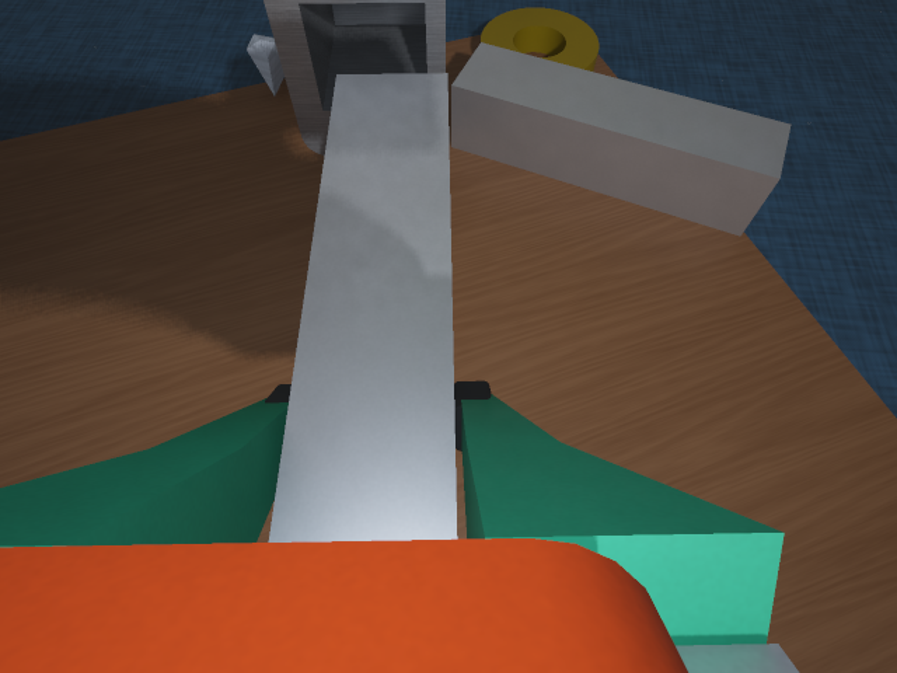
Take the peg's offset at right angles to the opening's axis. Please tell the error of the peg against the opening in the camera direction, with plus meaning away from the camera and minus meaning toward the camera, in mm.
+6 mm
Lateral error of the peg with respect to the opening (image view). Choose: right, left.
Right
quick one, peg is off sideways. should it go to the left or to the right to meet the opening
to the left
